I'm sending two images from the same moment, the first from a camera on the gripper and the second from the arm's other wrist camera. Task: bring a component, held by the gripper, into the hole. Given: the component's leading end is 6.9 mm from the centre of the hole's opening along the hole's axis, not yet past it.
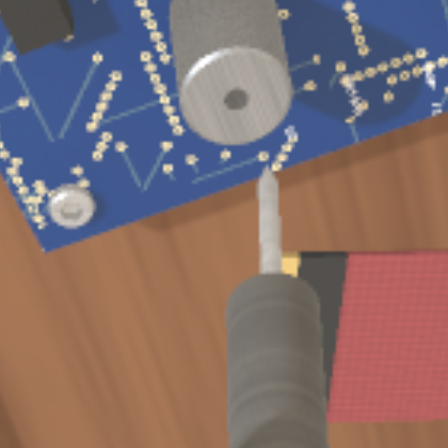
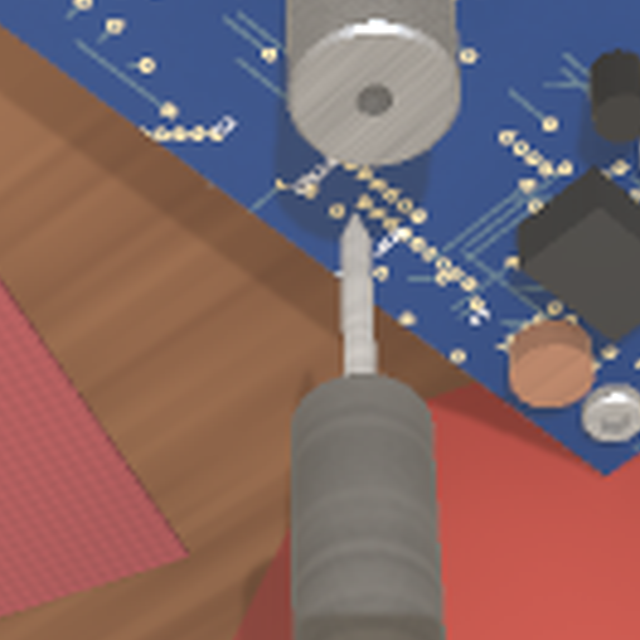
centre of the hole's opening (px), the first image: (236, 99)
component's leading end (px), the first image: (267, 166)
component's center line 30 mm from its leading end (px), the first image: (275, 384)
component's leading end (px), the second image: (354, 215)
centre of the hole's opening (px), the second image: (374, 100)
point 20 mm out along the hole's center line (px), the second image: (383, 324)
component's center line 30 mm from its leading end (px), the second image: (365, 542)
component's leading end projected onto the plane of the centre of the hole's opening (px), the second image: (352, 142)
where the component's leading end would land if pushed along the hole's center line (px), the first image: (259, 121)

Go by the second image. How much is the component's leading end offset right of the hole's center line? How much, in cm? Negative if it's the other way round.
-0.1

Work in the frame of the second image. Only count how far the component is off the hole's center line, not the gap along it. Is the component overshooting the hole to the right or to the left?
left

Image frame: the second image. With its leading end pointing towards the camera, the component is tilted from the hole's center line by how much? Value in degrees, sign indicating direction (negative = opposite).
-5

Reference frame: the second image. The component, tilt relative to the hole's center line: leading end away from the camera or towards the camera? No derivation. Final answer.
away

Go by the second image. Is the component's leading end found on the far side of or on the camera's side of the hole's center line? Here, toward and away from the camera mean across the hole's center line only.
far side
